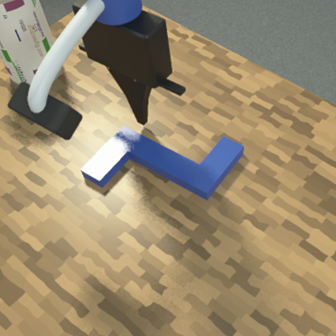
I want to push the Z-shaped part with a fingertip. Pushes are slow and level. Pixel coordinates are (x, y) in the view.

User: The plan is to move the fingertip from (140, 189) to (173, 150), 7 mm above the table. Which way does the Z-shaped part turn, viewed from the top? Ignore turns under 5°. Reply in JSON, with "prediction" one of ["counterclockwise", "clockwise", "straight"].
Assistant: {"prediction": "straight"}
